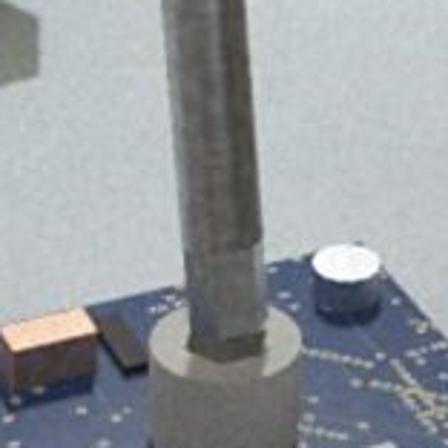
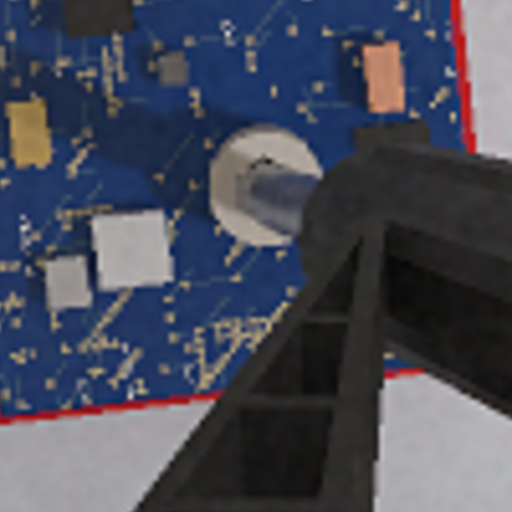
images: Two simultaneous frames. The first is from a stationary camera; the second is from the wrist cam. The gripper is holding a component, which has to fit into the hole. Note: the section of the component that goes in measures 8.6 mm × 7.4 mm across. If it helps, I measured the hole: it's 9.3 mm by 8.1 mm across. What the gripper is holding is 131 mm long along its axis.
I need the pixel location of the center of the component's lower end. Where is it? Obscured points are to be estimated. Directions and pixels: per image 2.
(261, 192)
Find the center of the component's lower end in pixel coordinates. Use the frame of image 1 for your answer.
(229, 328)
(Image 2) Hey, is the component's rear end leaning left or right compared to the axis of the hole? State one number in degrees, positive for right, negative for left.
12
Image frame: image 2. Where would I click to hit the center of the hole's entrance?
(266, 189)
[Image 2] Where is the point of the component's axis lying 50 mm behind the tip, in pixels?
(367, 231)
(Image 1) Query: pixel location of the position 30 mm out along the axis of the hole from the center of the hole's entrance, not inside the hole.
(230, 88)
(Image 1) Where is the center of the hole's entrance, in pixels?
(226, 339)
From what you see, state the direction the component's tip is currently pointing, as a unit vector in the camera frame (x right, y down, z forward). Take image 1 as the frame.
[0.04, 0.97, 0.24]
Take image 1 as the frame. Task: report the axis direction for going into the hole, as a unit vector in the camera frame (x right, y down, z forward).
[-0.08, 0.91, 0.40]
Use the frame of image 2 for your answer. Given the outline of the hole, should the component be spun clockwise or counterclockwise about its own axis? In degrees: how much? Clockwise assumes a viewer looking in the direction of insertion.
counterclockwise, 6 degrees
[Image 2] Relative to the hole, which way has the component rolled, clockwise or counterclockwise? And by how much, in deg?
clockwise, 6 degrees
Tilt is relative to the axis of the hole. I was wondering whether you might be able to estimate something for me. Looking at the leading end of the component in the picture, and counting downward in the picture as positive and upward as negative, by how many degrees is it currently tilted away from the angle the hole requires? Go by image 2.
+2°
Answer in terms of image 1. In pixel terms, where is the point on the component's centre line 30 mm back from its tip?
(207, 54)
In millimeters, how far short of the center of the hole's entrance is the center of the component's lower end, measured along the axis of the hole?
1.8 mm
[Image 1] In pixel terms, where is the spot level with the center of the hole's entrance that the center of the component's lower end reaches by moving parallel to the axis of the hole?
(229, 343)
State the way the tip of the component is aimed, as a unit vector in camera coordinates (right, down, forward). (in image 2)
[-0.33, -0.07, 0.94]
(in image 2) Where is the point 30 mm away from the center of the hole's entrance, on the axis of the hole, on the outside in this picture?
(274, 219)
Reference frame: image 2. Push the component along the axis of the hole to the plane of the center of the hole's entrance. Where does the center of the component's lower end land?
(261, 190)
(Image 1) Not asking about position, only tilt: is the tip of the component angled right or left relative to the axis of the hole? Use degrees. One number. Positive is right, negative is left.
5
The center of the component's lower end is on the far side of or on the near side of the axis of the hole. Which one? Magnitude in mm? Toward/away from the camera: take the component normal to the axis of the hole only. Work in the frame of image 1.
near side, 0.7 mm
